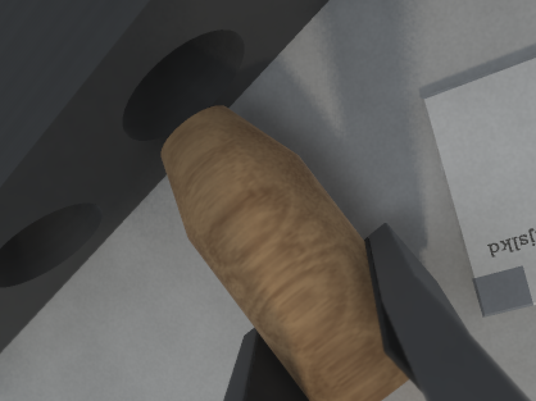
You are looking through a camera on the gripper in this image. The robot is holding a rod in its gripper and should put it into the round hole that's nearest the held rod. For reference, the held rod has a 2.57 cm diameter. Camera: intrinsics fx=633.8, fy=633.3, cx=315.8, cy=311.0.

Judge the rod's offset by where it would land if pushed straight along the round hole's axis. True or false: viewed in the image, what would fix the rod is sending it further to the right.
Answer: True

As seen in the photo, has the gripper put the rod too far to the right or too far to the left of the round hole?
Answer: It has put it too far to the left.

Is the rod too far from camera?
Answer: Yes

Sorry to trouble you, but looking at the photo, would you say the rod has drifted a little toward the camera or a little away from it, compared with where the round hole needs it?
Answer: away

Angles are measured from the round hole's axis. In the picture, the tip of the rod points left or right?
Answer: right

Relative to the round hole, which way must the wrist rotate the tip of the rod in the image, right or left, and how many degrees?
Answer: Left, 2 degrees
